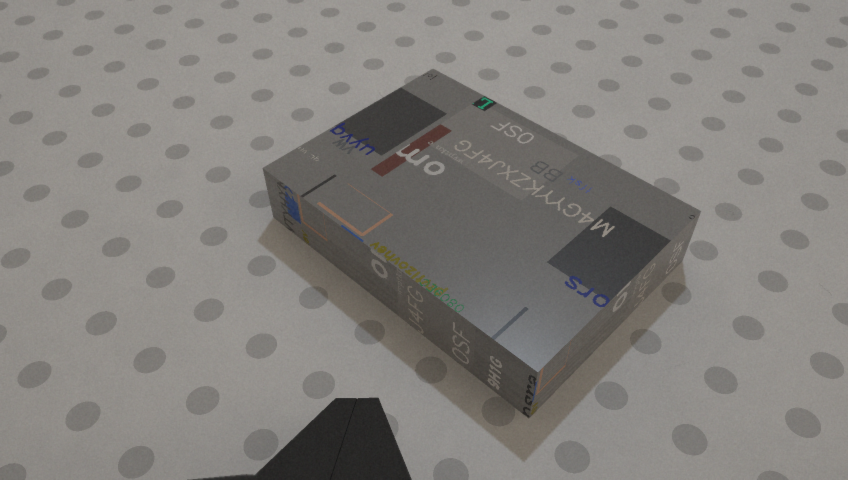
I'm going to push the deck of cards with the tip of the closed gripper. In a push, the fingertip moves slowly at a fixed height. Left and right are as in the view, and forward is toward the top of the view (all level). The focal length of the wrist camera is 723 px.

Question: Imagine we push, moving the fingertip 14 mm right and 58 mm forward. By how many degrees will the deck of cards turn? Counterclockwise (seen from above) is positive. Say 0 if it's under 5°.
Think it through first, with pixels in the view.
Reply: The push goes from (358, 420) to (420, 233).
In the view, it goes mostly up.
The center of mass is at (472, 214).
The push's line passes left of the center of mass.
Pushing up, left of the center of mass, turns it clockwise.
Answer: -12
